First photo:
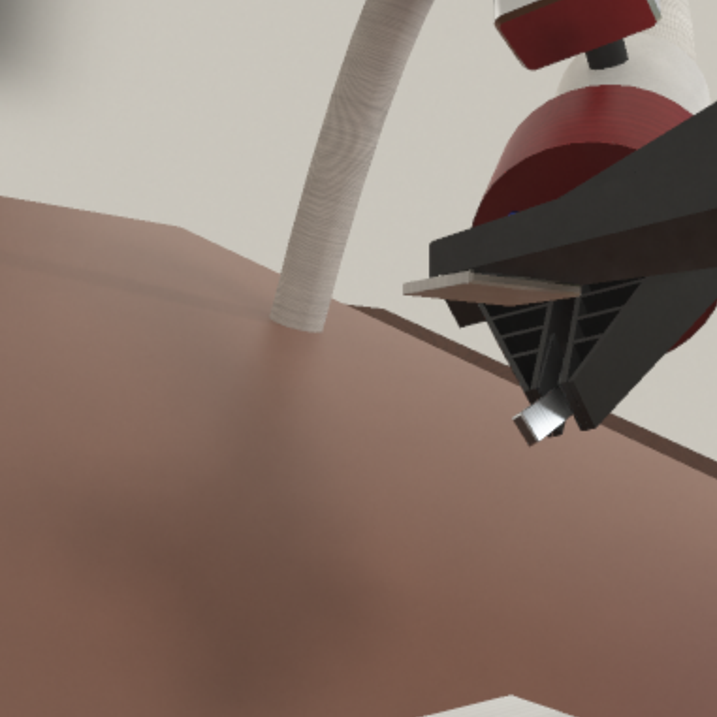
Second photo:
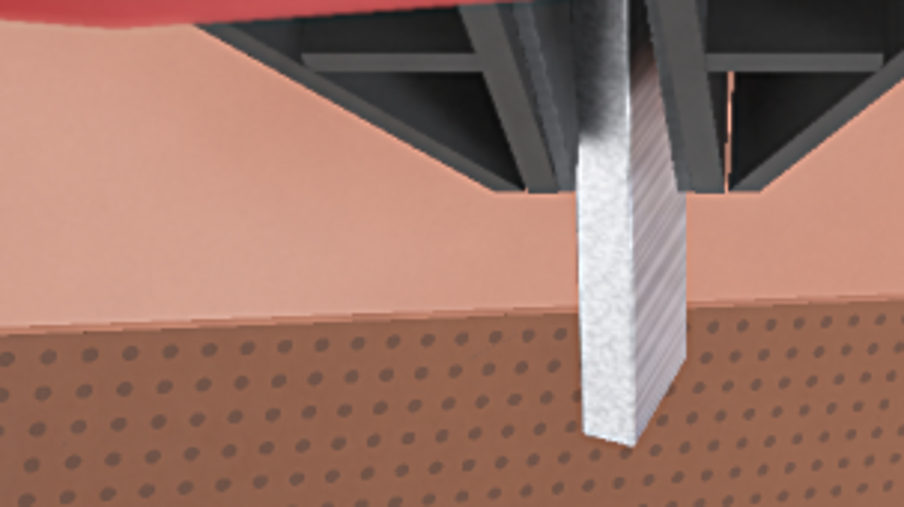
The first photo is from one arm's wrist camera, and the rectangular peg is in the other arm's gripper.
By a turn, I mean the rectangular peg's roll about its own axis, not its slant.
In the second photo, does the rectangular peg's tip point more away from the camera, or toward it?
away
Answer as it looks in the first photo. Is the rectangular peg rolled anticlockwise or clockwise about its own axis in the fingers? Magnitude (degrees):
anticlockwise, 18°
